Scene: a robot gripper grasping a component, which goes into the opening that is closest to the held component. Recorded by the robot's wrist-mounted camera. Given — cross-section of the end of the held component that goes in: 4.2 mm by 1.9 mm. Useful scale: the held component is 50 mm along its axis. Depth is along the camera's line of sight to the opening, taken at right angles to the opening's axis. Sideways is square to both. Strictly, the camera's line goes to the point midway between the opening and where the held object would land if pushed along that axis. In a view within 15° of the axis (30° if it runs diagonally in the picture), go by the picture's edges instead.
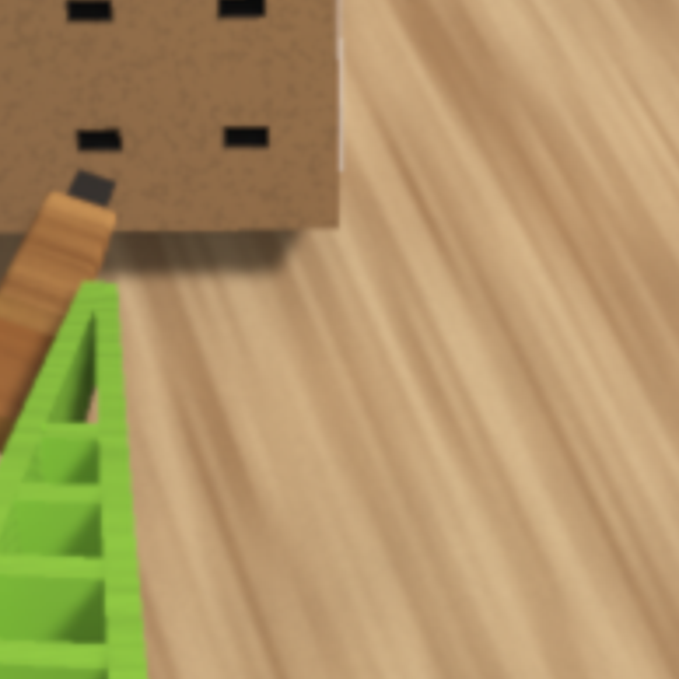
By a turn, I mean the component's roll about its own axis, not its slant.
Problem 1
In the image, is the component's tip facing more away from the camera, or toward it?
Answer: Away
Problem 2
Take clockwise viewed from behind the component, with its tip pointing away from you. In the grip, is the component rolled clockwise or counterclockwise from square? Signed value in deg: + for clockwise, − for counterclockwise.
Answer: 20
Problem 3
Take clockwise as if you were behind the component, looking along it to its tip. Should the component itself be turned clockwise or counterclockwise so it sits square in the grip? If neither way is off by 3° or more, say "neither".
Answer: Counterclockwise
